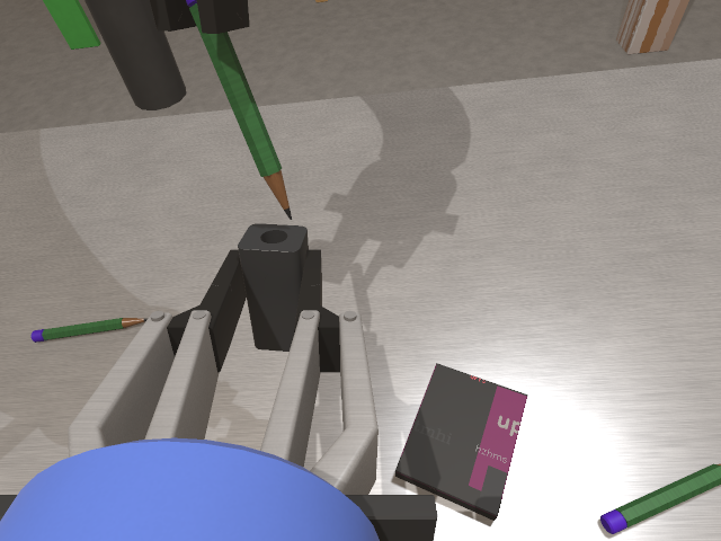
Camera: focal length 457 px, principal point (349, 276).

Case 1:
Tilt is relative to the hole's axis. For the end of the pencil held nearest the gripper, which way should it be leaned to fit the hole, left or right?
right

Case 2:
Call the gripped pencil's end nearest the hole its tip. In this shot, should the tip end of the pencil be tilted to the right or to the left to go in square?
It should be tilted to the left.

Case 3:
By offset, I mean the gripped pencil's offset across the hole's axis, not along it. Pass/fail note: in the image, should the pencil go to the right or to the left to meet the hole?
To the left

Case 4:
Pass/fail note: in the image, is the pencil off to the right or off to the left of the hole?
Off to the right

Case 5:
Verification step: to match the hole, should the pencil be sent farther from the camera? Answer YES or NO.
NO

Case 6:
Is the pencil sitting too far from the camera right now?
Yes

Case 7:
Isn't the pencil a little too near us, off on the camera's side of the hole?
No

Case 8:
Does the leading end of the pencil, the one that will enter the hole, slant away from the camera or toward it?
toward

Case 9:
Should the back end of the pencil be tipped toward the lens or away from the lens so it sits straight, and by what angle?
Toward the lens, 12°

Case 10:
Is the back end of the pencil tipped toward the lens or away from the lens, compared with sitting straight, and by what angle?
Away from the lens, 12°
